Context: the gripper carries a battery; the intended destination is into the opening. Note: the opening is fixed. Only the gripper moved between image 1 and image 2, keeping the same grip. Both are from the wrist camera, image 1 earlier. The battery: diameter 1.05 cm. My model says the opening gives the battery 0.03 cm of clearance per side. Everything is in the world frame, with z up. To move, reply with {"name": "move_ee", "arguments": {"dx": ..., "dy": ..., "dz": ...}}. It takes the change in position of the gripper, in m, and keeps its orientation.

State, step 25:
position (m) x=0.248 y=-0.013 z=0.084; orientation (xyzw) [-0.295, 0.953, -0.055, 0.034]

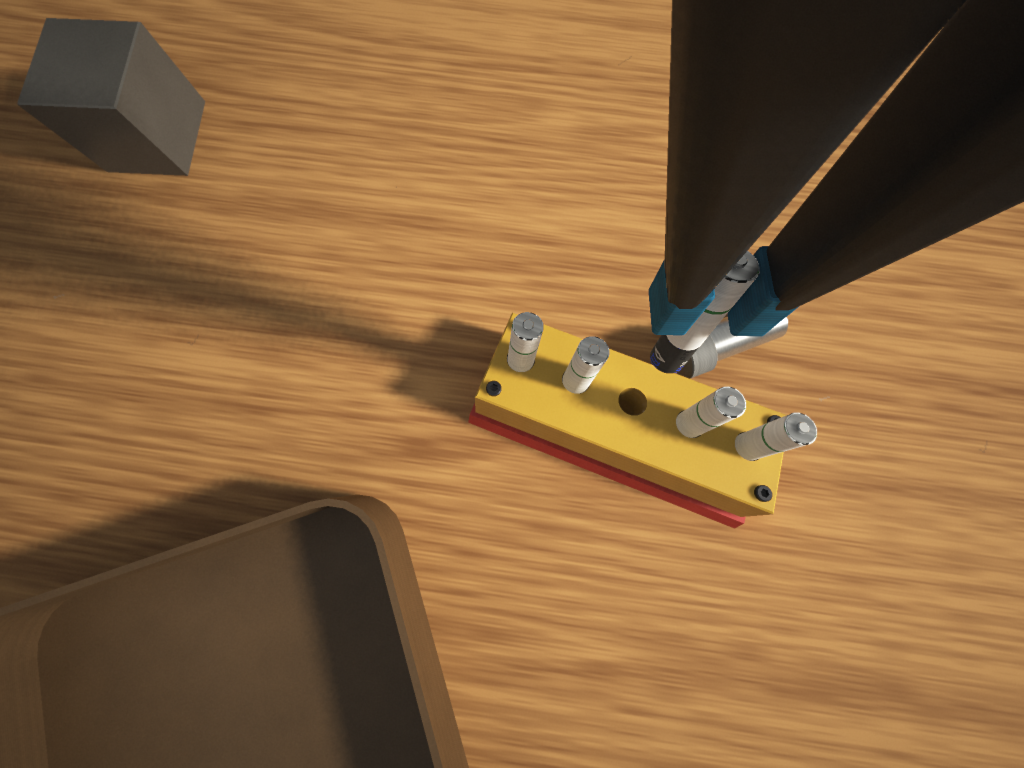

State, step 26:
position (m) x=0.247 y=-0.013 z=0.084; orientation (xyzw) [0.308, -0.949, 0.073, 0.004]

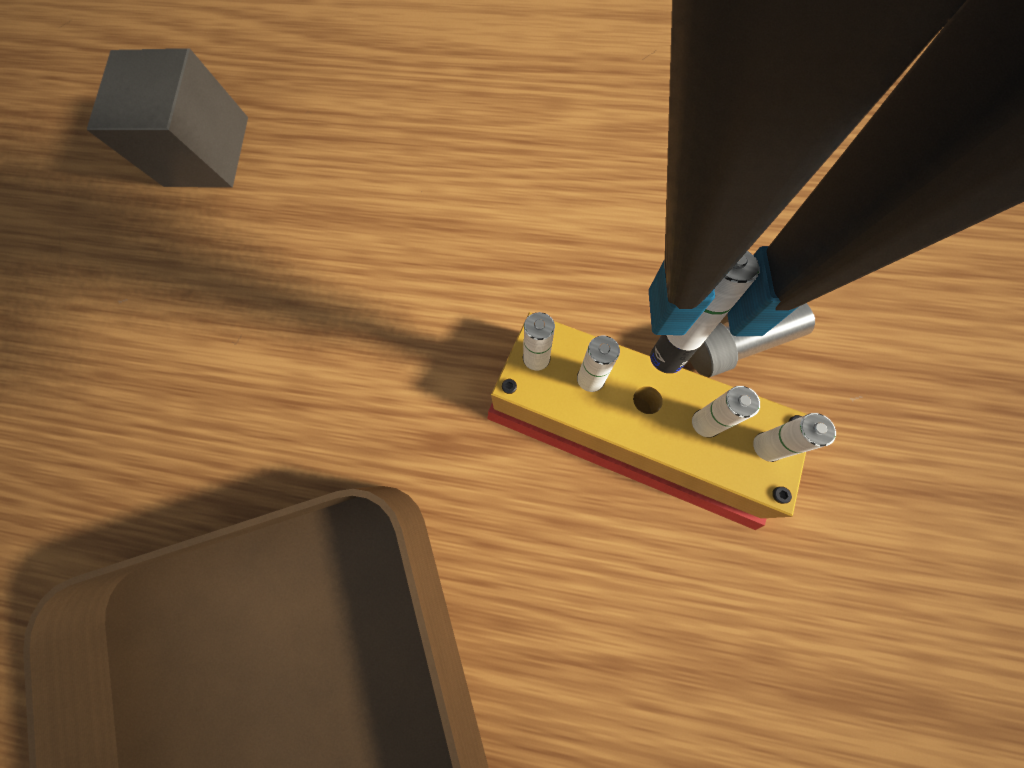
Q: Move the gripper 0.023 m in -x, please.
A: {"name": "move_ee", "arguments": {"dx": -0.023, "dy": 0.000, "dz": 0.000}}
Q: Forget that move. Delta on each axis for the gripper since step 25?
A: x=-0.001 y=0.000 z=0.000
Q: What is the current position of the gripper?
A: x=0.247 y=-0.013 z=0.084
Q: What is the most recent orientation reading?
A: [0.308, -0.949, 0.073, 0.004]
